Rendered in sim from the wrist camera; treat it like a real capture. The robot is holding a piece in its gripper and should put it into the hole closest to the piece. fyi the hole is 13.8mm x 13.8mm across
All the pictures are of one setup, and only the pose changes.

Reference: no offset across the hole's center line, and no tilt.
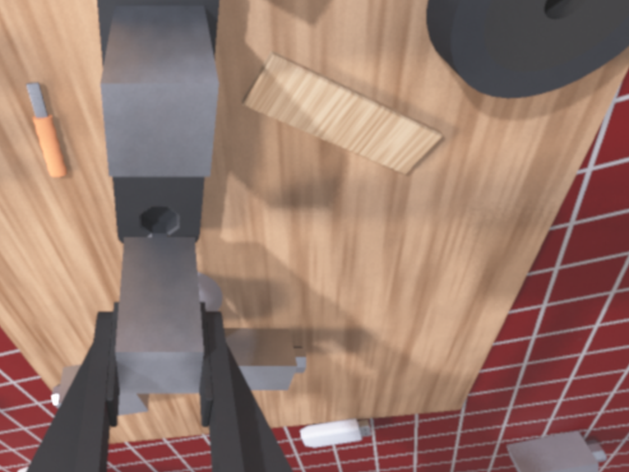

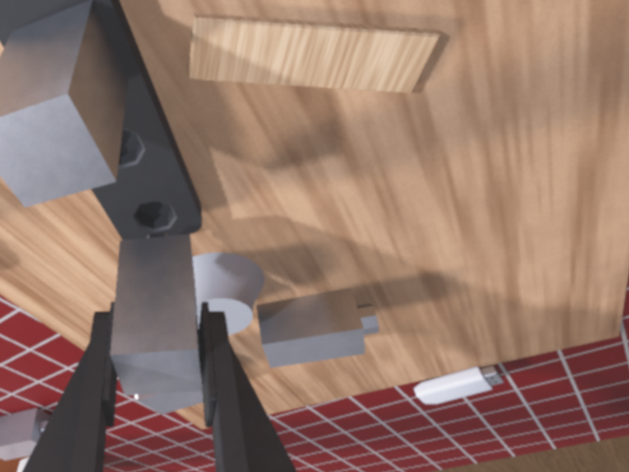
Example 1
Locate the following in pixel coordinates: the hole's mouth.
(154, 216)

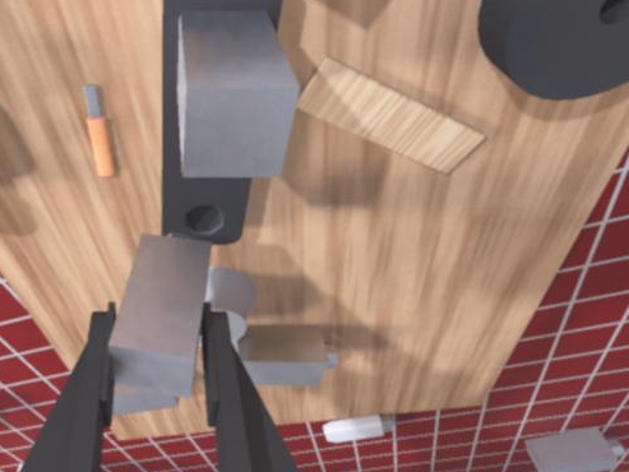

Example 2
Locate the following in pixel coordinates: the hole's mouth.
(204, 220)
